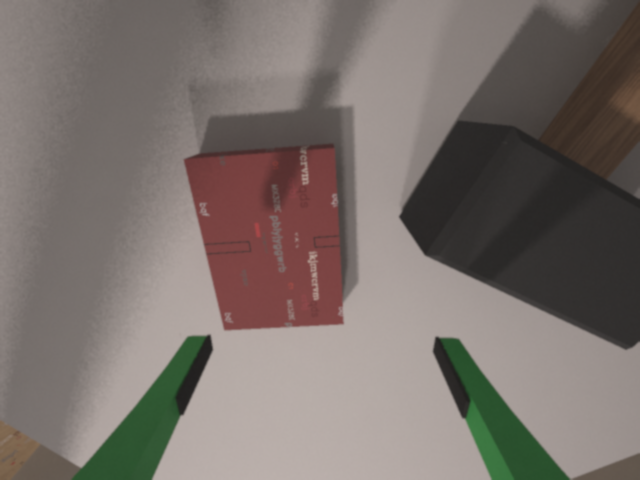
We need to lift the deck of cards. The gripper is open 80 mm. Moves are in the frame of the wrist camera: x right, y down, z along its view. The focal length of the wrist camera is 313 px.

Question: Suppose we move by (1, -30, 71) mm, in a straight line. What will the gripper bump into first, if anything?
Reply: The deck of cards

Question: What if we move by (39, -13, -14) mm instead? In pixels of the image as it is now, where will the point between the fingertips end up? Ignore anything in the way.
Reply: (446, 314)

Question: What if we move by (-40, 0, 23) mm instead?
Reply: (229, 325)

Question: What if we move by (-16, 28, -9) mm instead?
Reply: (273, 437)

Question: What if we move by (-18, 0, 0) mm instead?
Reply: (273, 342)
